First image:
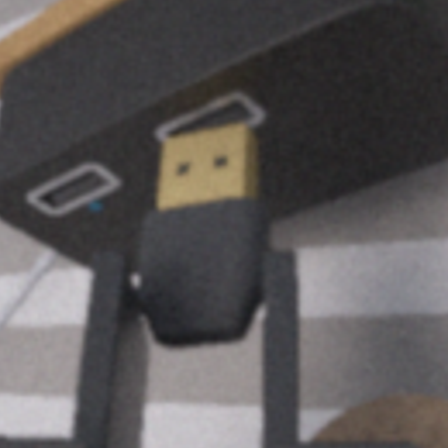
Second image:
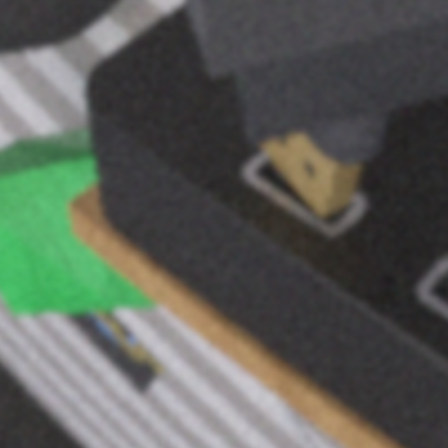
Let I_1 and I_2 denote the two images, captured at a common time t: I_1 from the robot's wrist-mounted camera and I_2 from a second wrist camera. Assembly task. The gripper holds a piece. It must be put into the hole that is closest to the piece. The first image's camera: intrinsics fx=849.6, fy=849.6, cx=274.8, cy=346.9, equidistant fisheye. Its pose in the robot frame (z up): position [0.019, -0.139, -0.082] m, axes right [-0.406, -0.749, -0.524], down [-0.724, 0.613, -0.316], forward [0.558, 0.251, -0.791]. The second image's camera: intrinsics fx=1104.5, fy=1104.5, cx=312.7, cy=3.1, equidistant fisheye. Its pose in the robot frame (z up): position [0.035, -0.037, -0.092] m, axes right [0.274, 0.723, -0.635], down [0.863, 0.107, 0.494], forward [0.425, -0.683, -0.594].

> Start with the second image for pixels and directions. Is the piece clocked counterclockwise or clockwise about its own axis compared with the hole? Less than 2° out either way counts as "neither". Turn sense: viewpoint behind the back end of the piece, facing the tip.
Clockwise
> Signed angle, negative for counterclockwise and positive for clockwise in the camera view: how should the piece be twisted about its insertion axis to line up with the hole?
-13°
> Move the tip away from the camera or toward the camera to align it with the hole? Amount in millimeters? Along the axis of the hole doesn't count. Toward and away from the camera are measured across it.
Toward, 0.1 mm
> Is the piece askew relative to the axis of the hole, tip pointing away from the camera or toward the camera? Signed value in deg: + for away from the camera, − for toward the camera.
3
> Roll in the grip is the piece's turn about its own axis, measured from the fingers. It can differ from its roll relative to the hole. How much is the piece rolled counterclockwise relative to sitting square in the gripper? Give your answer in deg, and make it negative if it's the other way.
19
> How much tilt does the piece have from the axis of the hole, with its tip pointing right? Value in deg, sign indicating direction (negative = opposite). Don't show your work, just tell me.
-4
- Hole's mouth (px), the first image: (209, 124)
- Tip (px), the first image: (211, 139)
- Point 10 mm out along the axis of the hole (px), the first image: (211, 183)
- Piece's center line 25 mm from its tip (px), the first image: (200, 307)
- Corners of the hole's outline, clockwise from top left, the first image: (162, 132), (237, 97), (258, 116), (184, 149)
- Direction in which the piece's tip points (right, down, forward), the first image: [0.02, -0.93, 0.37]
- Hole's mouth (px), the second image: (304, 188)
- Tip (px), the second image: (306, 174)
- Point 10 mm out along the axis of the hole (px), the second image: (308, 132)
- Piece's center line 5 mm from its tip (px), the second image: (311, 148)
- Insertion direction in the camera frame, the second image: [-0.05, 0.74, 0.67]
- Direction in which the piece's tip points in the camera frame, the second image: [-0.11, 0.70, 0.71]
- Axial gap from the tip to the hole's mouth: 2.5 mm
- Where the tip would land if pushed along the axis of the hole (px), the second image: (305, 187)
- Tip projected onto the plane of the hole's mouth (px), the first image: (210, 125)
